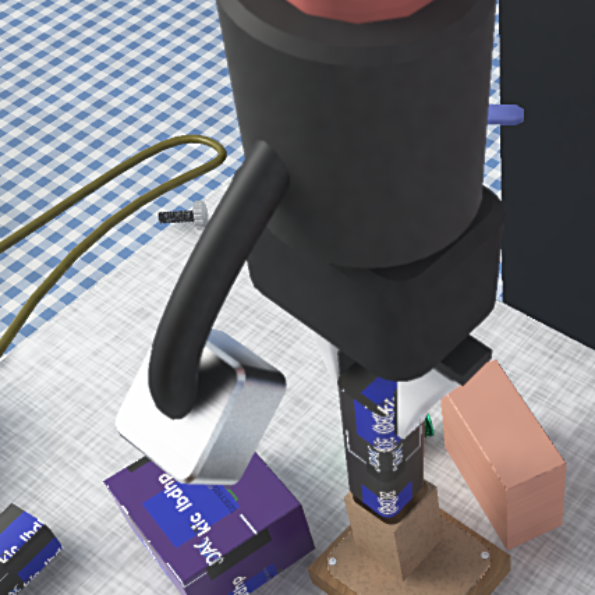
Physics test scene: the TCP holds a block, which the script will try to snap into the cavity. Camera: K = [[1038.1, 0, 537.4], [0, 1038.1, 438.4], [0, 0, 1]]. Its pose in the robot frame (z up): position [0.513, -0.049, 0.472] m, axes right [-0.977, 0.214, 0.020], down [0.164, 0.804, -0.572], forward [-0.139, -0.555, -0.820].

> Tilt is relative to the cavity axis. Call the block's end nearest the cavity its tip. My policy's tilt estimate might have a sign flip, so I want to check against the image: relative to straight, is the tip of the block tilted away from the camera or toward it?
The tip is tilted away from the camera.

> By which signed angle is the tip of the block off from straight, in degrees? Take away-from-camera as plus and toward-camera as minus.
+4°

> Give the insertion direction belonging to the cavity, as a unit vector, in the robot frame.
[0.00, 0.00, -1.00]

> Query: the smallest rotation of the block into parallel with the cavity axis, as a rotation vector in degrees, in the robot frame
[4, 4, 0]

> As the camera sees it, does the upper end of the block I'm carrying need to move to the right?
No

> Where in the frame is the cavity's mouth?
(390, 492)

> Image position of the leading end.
(386, 484)

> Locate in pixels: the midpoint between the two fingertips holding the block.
(380, 405)

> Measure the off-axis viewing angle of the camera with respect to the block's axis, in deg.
29°

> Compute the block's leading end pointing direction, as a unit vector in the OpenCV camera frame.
[-0.10, 0.53, 0.84]

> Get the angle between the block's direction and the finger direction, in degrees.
0°

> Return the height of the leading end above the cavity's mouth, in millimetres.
9 mm

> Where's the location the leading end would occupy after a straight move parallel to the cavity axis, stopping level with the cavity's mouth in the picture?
(388, 494)

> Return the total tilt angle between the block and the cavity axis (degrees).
5°
